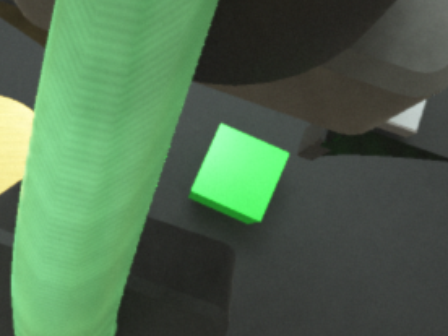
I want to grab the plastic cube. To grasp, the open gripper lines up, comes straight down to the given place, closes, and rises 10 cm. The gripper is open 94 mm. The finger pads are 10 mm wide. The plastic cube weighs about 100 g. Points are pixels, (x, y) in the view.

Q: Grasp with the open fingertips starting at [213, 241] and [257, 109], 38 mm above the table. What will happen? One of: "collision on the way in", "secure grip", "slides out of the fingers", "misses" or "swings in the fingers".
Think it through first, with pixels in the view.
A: Way in: clear.
The fingers overlap it by 10 mm from their tips.
Width at the pads: 48 mm
Once gripped, the pads press on it about 5° from head-on.
Weight: about 100 g
Center of mass: [235, 177], 2 mm horizontally from the middle of where it's gripped
The pads can hold that.
Answer: secure grip
